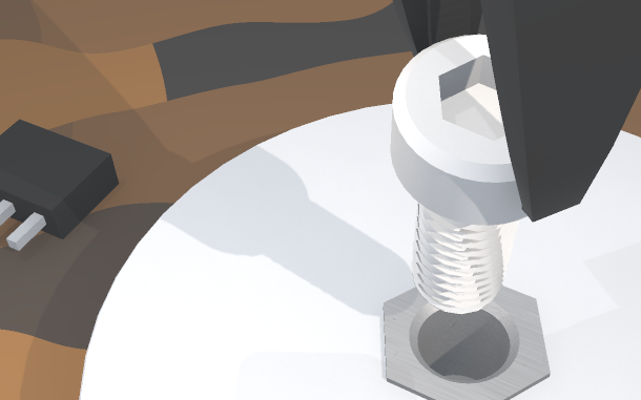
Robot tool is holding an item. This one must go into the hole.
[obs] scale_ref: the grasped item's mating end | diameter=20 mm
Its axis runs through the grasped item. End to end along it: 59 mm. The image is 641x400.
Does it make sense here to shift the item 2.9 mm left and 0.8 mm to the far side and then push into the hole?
No. That move goes the wrong way. Tilt the item's rear end 2° left and 11° to the far side, pivoting on its bottom. Shift the item 2.9 mm right and 0.8 mm to the far side. Then push it straight in.
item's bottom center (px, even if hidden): (457, 274)
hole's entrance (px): (464, 336)
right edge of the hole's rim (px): (510, 341)
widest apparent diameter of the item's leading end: 85 px
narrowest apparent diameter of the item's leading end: 73 px
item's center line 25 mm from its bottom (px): (468, 211)
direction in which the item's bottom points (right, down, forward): [-0.02, 0.56, 0.83]
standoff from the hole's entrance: 22.8 mm
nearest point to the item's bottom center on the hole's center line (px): (471, 272)
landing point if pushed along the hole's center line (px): (451, 338)
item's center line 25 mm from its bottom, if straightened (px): (464, 191)
